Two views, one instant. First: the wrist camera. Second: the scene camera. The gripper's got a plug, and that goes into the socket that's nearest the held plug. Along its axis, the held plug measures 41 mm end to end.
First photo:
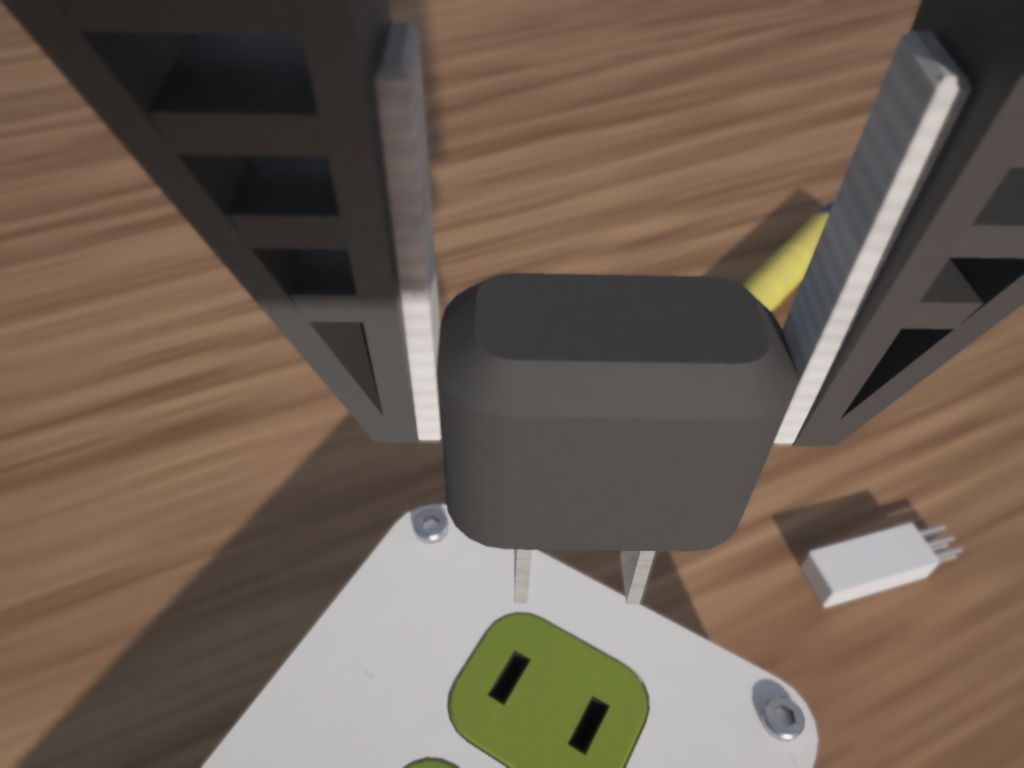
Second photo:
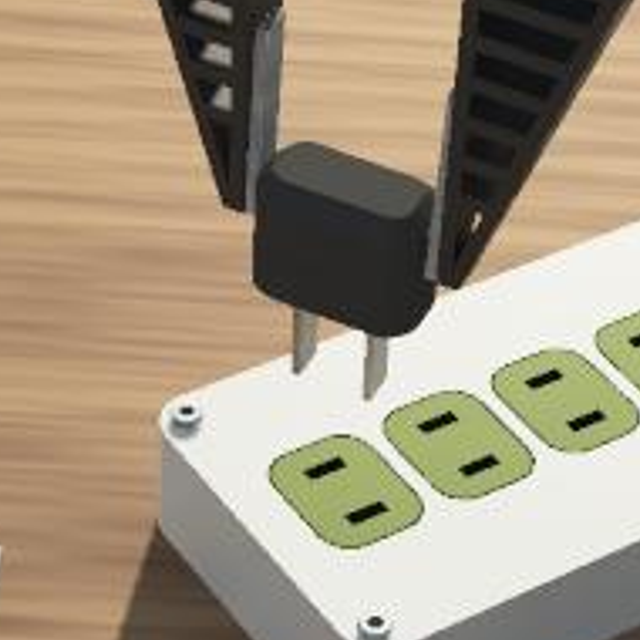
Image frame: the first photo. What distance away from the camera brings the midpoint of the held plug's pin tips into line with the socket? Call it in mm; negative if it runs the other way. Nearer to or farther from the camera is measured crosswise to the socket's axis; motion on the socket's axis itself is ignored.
-4
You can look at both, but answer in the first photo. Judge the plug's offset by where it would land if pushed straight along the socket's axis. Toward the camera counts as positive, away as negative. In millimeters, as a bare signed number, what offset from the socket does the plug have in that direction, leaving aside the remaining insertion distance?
-4
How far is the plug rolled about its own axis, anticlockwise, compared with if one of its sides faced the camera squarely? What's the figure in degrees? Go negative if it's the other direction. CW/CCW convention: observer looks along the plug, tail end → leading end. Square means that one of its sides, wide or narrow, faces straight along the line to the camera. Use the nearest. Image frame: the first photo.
12
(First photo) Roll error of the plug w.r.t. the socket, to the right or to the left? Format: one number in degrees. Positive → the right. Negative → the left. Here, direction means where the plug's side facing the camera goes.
31
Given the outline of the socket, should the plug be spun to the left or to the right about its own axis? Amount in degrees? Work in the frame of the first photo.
Left, 31°
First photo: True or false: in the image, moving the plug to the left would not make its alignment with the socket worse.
True
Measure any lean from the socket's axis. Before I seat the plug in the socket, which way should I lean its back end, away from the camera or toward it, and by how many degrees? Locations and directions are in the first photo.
Toward the camera, by 3 degrees.
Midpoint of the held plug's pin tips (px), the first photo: [574, 580]
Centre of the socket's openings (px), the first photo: [548, 700]
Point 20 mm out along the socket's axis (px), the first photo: [558, 642]
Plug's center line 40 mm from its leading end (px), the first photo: [618, 321]
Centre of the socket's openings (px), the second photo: [345, 490]
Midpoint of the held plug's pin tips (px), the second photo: [338, 377]
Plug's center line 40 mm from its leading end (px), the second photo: [350, 182]
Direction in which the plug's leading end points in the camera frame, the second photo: [-0.07, 0.62, 0.78]
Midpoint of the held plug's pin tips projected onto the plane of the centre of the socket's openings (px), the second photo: [327, 501]
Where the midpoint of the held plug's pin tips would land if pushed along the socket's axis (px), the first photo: [558, 671]
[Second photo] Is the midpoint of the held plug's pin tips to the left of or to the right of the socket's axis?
Left
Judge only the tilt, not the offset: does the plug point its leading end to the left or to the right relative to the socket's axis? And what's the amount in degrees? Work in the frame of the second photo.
Right, 1°
